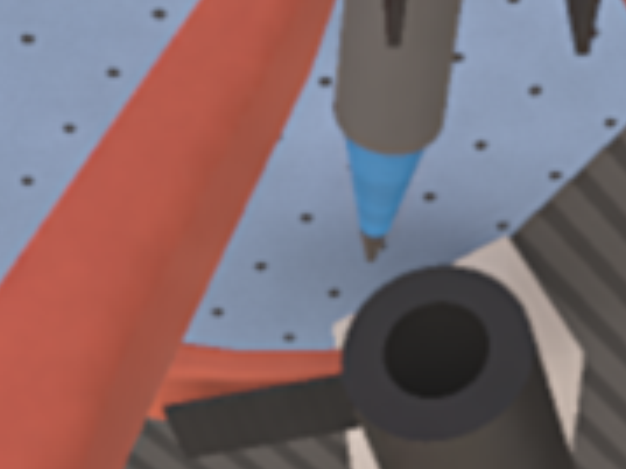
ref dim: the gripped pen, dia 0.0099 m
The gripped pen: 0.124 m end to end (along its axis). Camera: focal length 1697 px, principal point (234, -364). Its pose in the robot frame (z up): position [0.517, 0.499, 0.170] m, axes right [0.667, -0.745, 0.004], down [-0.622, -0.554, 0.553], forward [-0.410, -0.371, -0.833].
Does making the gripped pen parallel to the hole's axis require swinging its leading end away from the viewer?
No
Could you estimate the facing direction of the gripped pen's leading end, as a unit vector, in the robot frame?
[-0.77, -0.64, 0.01]
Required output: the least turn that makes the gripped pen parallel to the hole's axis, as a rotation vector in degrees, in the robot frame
[-1, 1, 18]
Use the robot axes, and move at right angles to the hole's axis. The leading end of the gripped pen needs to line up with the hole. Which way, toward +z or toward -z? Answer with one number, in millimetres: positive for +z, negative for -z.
+2.5
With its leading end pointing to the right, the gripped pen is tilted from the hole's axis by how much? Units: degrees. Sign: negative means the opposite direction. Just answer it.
-17
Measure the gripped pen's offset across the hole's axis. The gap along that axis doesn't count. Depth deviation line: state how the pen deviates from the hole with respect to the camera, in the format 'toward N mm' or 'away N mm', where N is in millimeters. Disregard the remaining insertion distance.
away 3.3 mm
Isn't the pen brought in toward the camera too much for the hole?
No
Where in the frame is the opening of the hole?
(436, 349)
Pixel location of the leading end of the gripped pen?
(370, 258)
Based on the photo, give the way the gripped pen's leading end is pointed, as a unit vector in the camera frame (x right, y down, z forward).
[-0.04, 0.84, 0.54]
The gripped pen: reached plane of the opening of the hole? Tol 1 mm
No
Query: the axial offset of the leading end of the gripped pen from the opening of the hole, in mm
11.3
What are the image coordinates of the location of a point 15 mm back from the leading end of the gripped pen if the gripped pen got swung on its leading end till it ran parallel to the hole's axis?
(330, 151)
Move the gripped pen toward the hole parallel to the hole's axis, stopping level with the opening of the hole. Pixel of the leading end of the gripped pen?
(398, 332)
